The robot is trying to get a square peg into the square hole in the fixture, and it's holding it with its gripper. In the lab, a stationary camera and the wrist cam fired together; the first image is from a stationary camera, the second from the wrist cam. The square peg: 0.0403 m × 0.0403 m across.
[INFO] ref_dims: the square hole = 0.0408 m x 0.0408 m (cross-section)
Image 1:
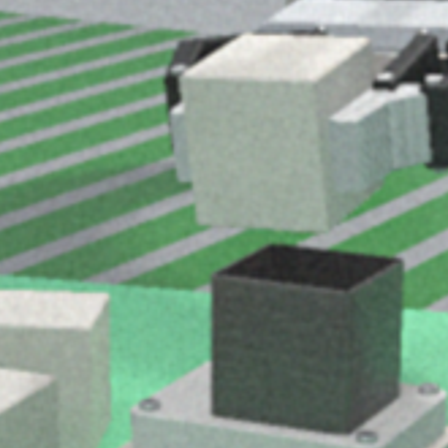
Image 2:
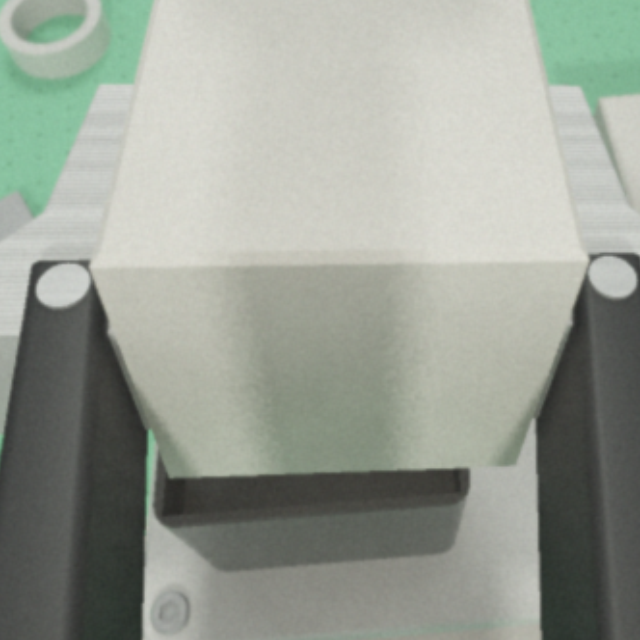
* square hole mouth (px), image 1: [308, 266]
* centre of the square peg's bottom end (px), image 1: [292, 205]
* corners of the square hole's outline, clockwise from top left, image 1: [213, 274], [272, 243], [401, 258], [347, 291]
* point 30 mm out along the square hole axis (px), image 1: [310, 163]
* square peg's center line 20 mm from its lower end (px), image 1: [285, 139]
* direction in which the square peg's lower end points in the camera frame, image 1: [0.08, 0.91, 0.41]
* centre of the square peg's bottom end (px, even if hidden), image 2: [345, 322]
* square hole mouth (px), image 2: [312, 359]
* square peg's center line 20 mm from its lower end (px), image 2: [345, 233]
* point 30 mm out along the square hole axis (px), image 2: [290, 273]
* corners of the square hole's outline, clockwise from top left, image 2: [185, 245], [435, 229], [461, 492], [161, 516]
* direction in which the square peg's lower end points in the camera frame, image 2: [-0.06, 0.69, 0.72]
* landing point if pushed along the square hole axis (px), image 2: [352, 365]
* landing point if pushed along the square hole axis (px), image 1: [291, 262]
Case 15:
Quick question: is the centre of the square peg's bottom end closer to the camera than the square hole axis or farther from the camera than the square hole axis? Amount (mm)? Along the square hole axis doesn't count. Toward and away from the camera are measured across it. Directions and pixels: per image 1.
3.6 mm farther
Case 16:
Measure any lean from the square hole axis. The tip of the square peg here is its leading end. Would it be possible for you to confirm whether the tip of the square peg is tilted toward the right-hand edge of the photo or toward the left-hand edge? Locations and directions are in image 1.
It is tilted toward the right-hand edge.
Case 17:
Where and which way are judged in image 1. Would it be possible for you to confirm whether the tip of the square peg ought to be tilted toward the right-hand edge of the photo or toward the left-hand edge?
It ought to be tilted toward the left-hand edge.
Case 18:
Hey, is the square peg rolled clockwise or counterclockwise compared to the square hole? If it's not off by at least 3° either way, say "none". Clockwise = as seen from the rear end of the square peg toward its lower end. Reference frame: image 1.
none
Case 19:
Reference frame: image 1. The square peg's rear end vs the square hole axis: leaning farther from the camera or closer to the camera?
closer
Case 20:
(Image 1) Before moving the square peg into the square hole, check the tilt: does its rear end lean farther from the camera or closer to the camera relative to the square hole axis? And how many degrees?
6° closer
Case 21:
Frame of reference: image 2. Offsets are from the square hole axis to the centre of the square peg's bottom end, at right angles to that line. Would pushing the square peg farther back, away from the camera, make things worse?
No
